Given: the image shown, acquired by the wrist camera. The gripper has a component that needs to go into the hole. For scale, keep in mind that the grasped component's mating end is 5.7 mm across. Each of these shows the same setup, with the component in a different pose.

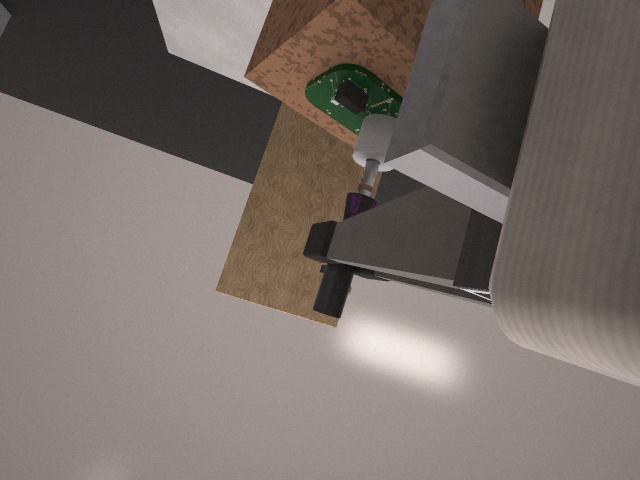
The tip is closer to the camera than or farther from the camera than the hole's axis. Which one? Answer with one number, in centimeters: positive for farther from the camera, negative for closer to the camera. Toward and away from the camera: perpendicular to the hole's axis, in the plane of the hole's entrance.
-0.01
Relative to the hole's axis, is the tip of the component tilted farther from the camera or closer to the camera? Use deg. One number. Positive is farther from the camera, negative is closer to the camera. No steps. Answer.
-1
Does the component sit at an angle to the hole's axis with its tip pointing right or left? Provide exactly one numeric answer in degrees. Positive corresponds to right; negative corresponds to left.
0

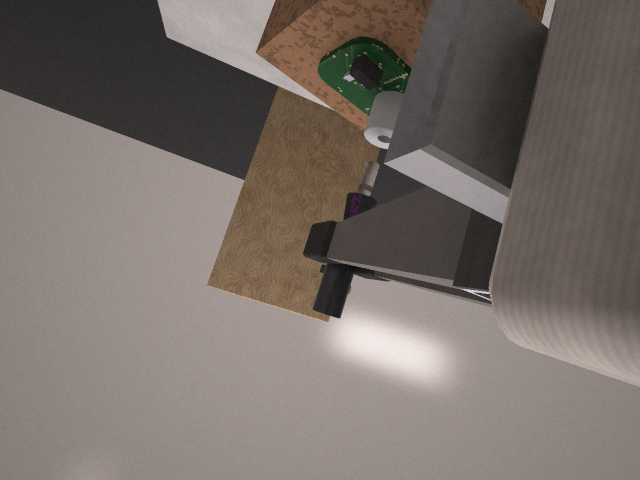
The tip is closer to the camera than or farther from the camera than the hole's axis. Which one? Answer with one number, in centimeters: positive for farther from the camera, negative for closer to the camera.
0.03
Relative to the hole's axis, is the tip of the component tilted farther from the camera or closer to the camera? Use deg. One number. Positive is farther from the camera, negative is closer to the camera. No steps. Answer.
-1
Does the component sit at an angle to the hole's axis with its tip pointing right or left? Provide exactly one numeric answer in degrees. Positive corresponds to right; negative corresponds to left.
0

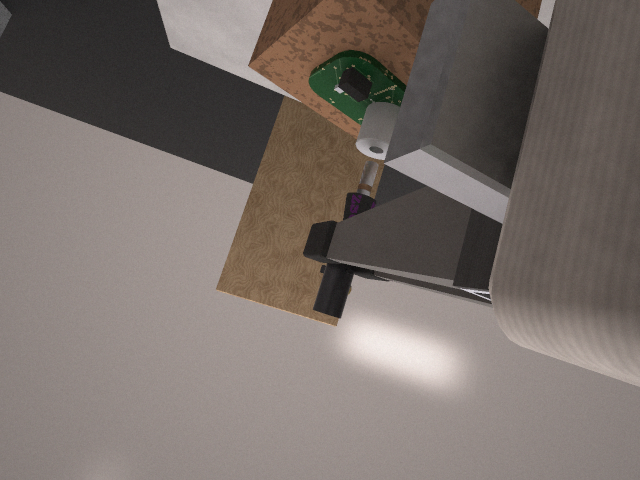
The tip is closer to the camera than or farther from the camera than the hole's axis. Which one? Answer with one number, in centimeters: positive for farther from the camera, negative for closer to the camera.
0.00
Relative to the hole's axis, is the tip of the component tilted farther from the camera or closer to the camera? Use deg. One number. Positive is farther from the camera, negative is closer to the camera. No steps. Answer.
0
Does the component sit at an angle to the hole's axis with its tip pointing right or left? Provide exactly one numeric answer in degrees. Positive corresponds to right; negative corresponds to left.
0

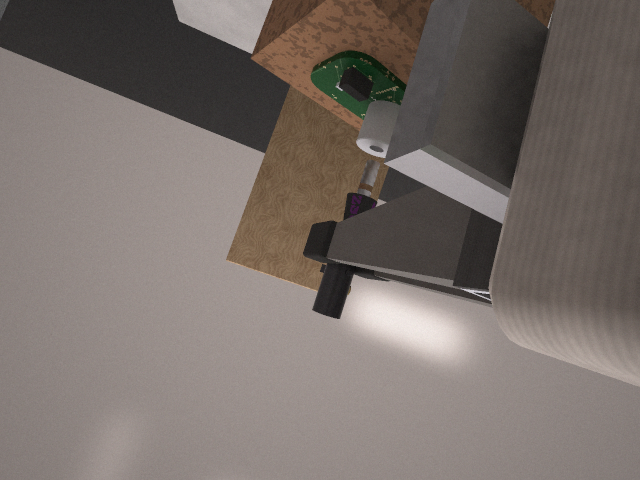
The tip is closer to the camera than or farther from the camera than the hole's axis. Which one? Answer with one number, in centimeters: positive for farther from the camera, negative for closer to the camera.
-0.26
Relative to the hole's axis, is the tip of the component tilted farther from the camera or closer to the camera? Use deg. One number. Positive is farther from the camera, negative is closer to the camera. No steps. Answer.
1
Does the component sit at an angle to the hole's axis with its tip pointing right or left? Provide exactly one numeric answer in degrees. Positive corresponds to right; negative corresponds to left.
-2

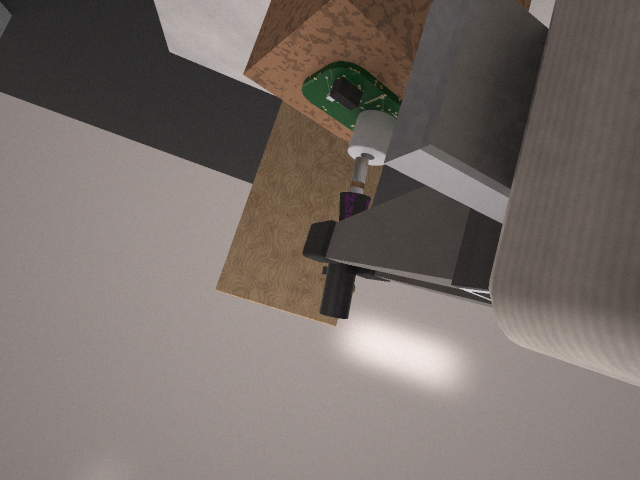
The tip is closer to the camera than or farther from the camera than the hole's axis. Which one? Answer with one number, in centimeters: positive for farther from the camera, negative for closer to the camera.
-0.82
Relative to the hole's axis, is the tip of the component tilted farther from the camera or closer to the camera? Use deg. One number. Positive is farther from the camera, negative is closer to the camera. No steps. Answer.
-5
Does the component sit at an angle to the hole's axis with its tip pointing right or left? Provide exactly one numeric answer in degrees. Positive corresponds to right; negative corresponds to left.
-7

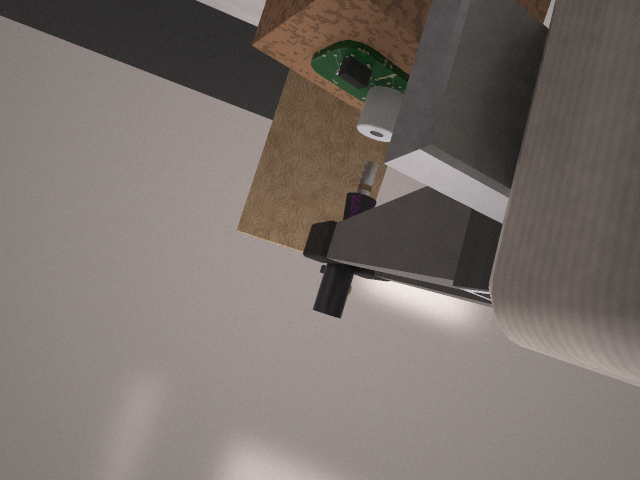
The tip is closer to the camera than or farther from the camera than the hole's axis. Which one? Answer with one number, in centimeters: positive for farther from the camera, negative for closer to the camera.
-0.52
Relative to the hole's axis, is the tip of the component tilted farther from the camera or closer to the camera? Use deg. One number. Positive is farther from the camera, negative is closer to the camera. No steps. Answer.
10
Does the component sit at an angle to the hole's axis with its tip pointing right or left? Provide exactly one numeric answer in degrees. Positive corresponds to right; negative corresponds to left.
-2

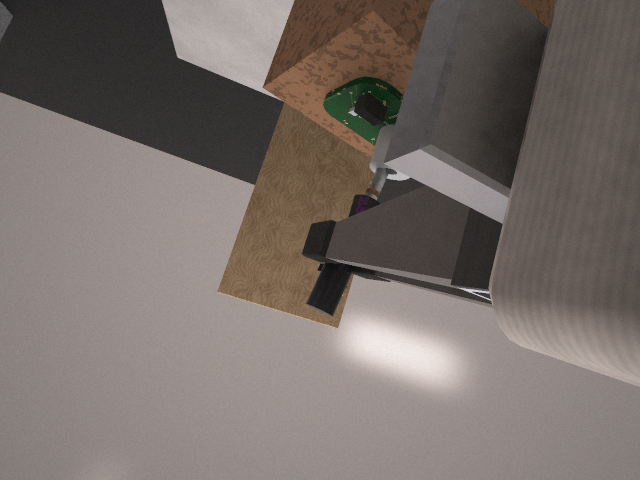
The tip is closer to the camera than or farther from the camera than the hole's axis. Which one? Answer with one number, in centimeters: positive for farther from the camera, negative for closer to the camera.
0.06
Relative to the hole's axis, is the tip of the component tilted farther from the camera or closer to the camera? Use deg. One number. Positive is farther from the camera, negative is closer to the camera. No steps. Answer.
6
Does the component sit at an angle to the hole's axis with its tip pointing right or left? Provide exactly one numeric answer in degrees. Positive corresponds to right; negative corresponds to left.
7

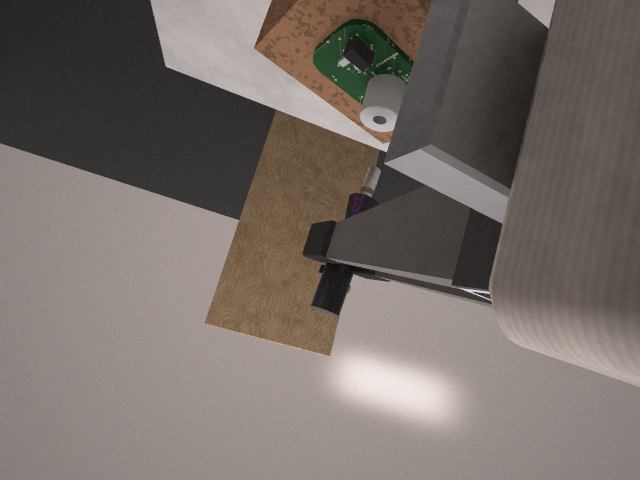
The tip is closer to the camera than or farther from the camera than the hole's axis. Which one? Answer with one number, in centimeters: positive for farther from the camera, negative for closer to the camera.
0.33
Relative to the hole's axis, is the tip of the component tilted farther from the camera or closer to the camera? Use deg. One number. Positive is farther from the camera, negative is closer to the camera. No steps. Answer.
3
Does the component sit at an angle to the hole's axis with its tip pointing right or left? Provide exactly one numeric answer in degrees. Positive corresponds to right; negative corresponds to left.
5
